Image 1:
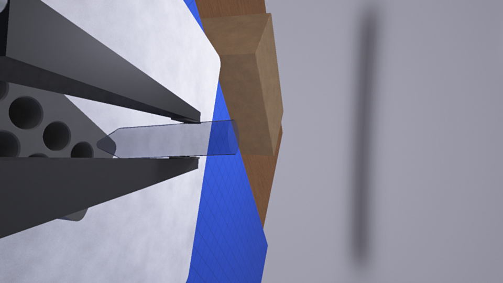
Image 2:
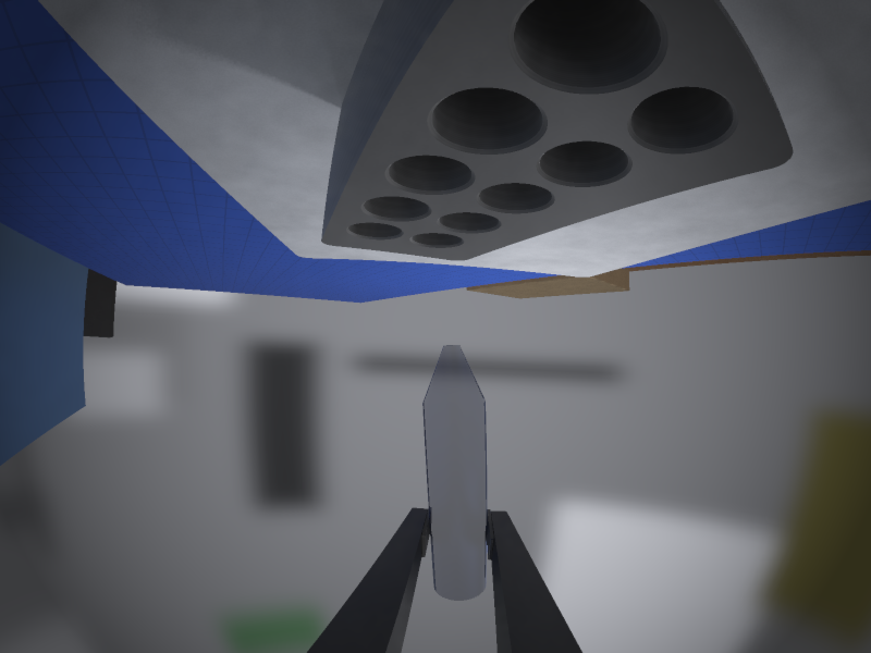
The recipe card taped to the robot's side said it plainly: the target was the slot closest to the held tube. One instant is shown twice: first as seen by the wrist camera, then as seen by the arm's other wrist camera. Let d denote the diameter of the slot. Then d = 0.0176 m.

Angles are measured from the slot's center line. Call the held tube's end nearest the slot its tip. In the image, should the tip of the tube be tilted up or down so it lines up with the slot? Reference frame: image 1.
up
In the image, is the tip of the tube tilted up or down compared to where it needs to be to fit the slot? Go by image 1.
down
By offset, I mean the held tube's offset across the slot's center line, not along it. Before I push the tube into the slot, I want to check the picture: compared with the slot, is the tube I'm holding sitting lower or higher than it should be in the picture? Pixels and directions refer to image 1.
lower
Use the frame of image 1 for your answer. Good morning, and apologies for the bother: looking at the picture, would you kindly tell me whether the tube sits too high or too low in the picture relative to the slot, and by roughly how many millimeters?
Too low, by 4 mm
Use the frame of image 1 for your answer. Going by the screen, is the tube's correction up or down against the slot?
The correction is up on the screen.
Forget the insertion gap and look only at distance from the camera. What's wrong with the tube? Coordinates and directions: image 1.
Too close to the camera.
